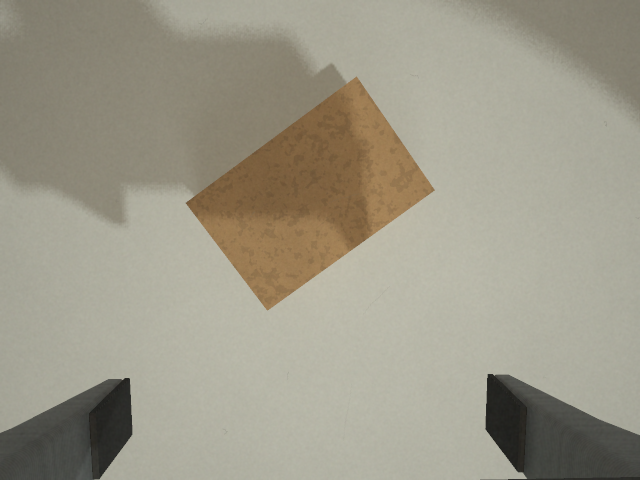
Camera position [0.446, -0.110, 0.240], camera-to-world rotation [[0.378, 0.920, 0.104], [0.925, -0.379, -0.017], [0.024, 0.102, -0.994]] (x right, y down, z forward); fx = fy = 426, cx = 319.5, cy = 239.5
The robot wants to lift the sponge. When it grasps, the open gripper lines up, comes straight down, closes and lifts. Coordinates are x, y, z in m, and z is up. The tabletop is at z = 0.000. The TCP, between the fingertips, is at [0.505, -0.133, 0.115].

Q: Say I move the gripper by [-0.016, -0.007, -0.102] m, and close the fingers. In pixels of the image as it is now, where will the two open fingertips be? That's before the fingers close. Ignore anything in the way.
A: [185, 291] and [386, 289]

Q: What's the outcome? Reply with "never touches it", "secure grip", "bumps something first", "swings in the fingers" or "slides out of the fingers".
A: slides out of the fingers
